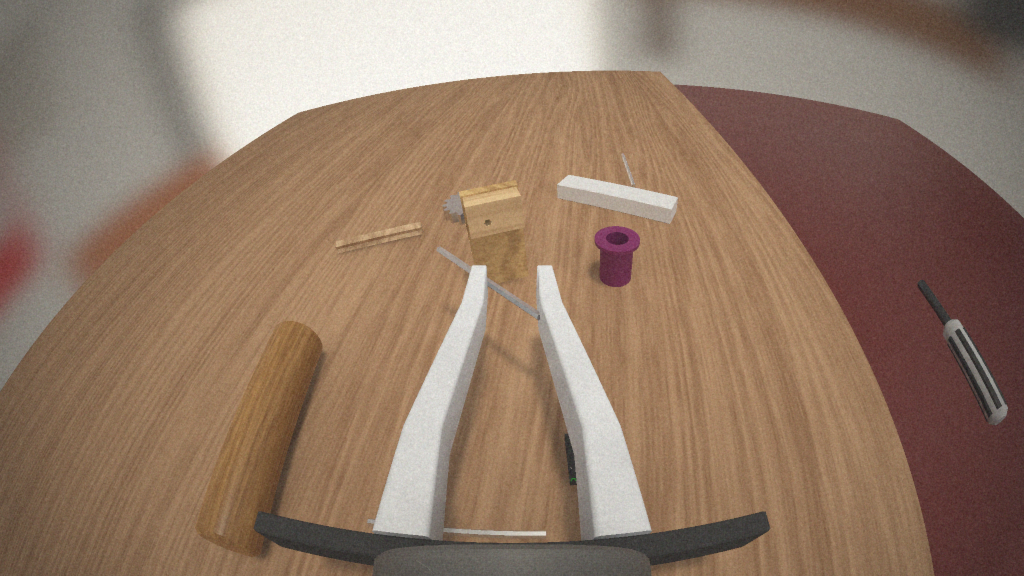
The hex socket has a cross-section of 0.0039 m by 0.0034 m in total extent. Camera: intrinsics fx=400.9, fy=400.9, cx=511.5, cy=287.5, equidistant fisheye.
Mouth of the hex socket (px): (487, 222)
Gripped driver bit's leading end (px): (438, 249)
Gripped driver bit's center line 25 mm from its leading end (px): (470, 270)
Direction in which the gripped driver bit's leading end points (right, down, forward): [-0.67, -0.43, 0.61]

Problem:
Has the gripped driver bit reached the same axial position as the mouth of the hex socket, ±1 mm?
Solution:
No
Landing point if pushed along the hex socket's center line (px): (437, 241)
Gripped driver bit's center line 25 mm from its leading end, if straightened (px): (442, 280)

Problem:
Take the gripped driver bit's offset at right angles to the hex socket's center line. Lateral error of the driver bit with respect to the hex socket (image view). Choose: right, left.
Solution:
Left

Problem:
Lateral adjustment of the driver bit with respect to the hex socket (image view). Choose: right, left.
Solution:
Right

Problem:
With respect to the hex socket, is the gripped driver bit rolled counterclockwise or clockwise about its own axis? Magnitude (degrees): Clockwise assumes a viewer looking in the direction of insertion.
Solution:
Hard to tell from this view: somewhere between 22° clockwise and 20° counterclockwise. A closer look or another angle would help.

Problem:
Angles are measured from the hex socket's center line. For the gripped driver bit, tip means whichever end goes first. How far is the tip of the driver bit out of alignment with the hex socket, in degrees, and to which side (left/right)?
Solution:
30 degrees, left

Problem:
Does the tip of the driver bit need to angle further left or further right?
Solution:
Further right

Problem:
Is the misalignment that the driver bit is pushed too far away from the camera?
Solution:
Yes
